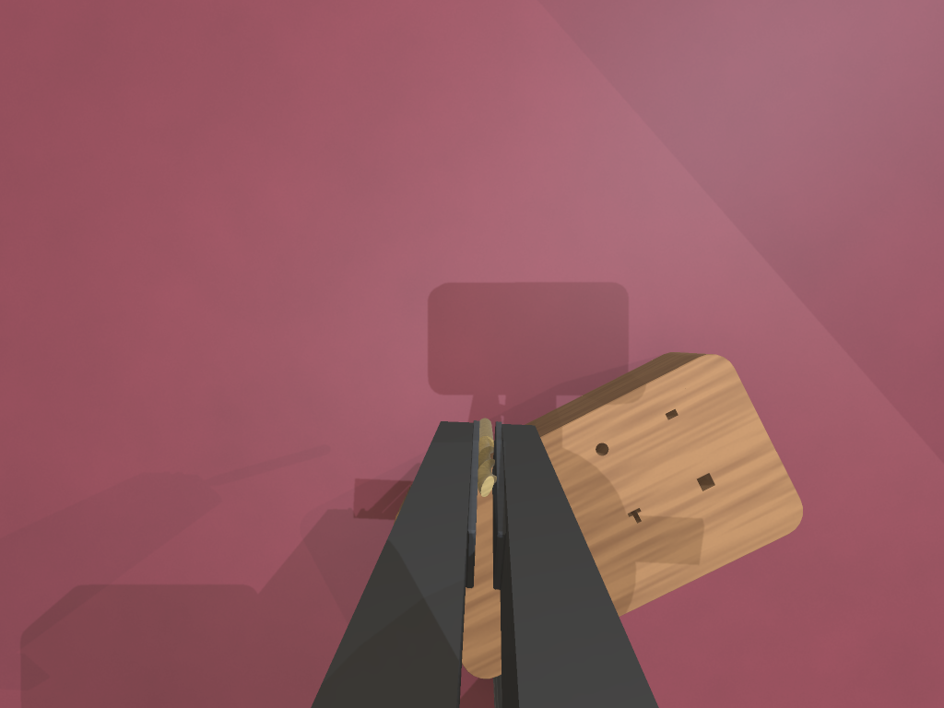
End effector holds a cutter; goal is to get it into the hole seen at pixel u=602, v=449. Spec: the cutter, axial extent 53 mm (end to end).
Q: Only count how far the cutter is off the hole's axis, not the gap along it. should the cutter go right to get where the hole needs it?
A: yes
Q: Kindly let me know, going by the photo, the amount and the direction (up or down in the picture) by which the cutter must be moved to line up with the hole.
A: Down, 10.5 mm
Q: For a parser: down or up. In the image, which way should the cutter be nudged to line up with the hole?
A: down
